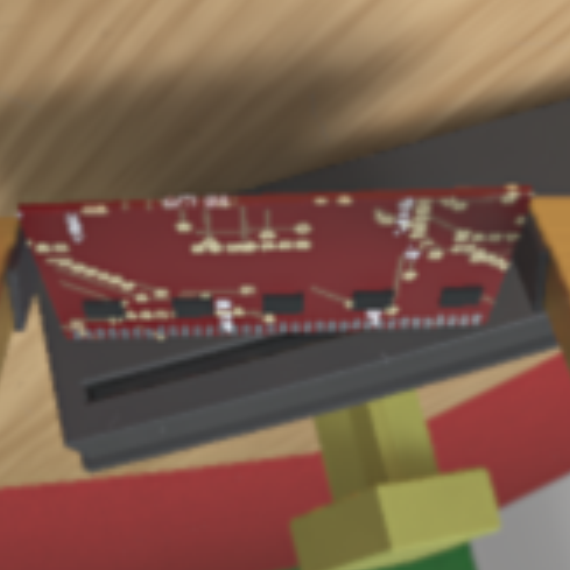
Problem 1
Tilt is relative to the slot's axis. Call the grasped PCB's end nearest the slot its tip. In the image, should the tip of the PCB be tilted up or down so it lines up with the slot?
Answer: up

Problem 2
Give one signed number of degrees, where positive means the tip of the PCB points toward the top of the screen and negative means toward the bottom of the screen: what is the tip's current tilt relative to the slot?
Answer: -9

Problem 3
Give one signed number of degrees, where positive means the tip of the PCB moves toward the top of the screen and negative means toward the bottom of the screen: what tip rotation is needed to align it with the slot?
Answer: 9

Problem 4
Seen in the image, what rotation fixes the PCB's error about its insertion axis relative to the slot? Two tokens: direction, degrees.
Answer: anticlockwise 11

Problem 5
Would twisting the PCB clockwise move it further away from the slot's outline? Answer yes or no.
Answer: Yes

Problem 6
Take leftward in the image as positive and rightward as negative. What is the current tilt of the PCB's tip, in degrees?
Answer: 8°

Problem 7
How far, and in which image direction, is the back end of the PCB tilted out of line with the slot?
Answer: 8° to the right

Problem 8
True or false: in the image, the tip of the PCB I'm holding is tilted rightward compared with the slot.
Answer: False
